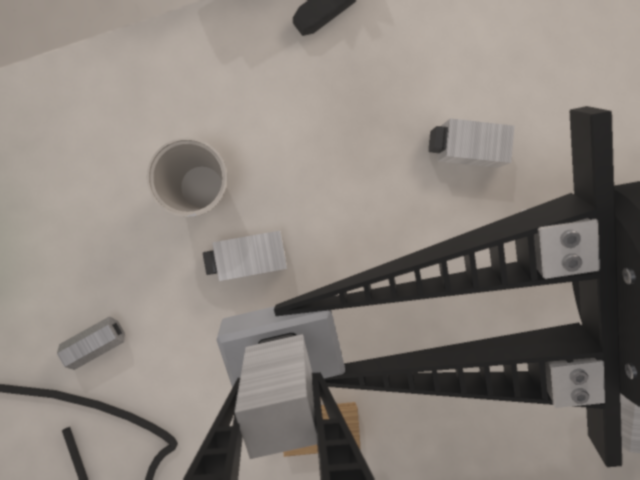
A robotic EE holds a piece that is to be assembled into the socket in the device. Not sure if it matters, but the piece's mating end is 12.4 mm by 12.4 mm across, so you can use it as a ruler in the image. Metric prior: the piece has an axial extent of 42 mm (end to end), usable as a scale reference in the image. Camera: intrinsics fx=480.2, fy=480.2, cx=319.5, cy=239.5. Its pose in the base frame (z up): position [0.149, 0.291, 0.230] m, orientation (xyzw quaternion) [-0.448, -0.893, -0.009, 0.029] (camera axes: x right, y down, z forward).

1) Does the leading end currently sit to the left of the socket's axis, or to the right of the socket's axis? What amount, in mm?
left, 0.5 mm
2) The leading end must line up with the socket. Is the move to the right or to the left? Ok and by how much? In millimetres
right, 0.5 mm
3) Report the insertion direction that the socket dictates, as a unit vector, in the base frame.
[-0.25, -0.20, -0.95]
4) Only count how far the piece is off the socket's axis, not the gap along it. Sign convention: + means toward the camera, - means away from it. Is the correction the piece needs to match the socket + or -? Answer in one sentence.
The correction is -.
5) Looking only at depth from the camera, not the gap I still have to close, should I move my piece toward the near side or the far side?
Toward the far side.
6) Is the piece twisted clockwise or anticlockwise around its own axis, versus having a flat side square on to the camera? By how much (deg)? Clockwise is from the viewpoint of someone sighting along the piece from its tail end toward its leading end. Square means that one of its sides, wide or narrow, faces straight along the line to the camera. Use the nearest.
anticlockwise, 15°
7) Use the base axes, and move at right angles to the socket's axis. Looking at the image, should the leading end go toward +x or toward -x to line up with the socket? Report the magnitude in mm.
+x, 0.9 mm
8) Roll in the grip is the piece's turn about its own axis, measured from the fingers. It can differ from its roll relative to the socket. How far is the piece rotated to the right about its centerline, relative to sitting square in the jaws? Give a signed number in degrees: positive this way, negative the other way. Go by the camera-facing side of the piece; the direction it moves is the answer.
-10
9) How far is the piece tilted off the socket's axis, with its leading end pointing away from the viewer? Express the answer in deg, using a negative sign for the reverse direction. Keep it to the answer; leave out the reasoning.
+1
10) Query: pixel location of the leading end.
(280, 351)
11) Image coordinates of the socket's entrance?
(281, 353)
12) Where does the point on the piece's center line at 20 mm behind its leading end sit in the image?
(279, 383)
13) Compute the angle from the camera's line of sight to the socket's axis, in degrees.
31°
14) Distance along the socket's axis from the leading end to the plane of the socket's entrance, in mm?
1.4 mm
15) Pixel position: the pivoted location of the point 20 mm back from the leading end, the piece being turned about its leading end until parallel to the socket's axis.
(279, 383)
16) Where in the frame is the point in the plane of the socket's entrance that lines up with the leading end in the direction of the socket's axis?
(280, 349)
